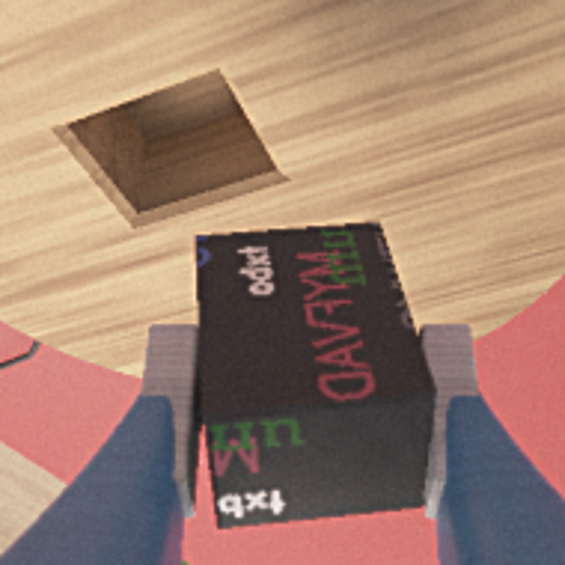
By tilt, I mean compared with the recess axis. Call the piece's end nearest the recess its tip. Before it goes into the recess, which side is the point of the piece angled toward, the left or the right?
It's angled toward the left.
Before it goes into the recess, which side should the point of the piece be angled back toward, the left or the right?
It should be angled back toward the right.
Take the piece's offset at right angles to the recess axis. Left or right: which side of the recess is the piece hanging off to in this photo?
right
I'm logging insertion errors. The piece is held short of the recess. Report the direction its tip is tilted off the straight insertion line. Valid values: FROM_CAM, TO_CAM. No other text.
FROM_CAM
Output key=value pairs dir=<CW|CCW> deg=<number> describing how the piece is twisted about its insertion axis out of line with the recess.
dir=CW deg=23
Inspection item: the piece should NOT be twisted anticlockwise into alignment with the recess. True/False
False
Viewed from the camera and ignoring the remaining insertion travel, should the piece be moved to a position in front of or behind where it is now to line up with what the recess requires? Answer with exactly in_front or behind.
behind
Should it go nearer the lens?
No
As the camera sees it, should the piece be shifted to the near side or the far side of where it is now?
the far side
